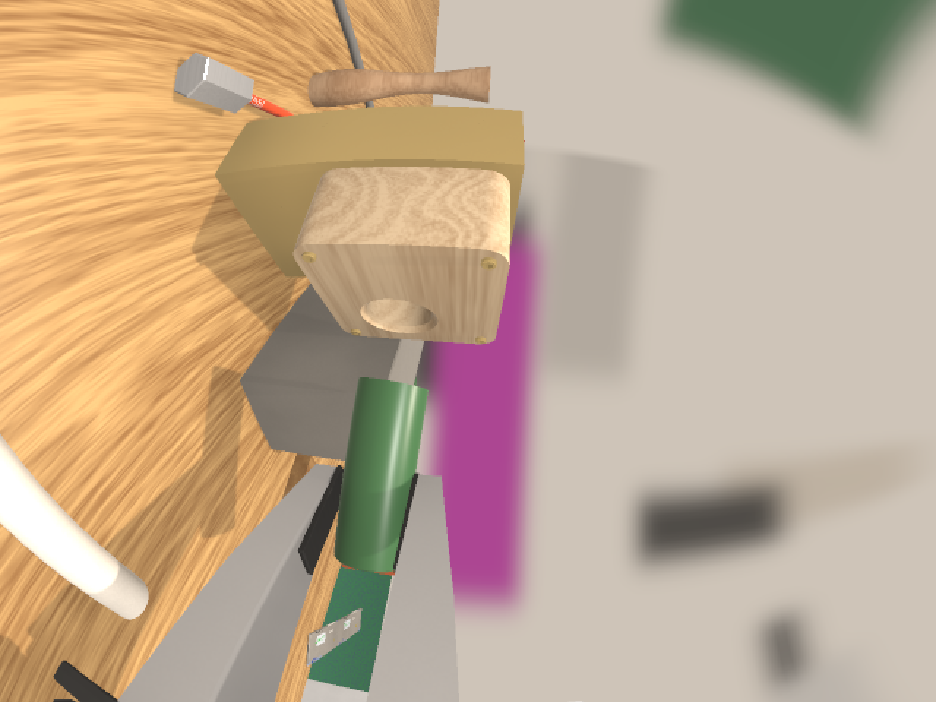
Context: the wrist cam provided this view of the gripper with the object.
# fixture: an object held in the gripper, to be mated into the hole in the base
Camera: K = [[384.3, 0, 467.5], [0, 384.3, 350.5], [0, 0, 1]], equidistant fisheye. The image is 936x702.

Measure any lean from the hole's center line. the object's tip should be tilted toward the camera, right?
no
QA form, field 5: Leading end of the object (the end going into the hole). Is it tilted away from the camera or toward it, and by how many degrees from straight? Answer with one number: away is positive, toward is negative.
-9°
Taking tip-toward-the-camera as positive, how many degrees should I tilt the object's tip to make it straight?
-9 degrees
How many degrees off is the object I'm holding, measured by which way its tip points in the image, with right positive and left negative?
2°
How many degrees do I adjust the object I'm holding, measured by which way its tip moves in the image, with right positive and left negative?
-2°
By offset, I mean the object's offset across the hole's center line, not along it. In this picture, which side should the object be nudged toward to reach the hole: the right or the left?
It should be nudged toward the left.
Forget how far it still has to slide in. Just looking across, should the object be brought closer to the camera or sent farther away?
farther away
